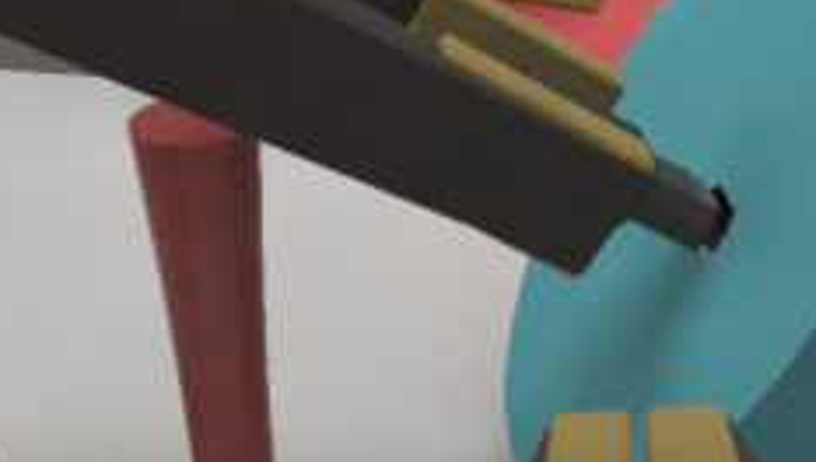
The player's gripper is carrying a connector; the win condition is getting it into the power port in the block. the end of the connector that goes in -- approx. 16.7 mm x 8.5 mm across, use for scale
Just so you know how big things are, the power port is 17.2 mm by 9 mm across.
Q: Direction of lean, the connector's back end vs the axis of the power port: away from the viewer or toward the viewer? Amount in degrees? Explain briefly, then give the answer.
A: If it were straight, the connector would be seen about 65° from end-on
It's seen about 63° from end-on
Its back end leans 65 - 63 = 2° toward the viewer, so its leading end points away from the viewer
Answer: 2° toward
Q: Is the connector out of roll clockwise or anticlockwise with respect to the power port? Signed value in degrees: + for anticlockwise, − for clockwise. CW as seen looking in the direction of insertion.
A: -1
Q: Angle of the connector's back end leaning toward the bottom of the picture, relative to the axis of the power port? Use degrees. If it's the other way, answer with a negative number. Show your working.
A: Leading end at (697, 211)
10 mm back along its center line: (653, 189)
If it were straight, that would be at (653, 188)
The difference has a component of 0.7 px toward the bottom of the picture
At about 5.53 px/mm, that's 0.7 / 5.53 = 0.1 mm
Its back end leans asin(0.1 / 10) = 1° that way, so its leading end points toward the top of the picture
Answer: 1
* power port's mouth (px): (714, 215)
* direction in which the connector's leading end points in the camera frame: [0.84, 0.40, 0.37]
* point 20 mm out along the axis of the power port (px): (625, 168)
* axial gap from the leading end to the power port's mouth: 3.5 mm
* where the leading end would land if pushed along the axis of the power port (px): (712, 219)
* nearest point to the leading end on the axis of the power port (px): (699, 207)
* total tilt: 3°
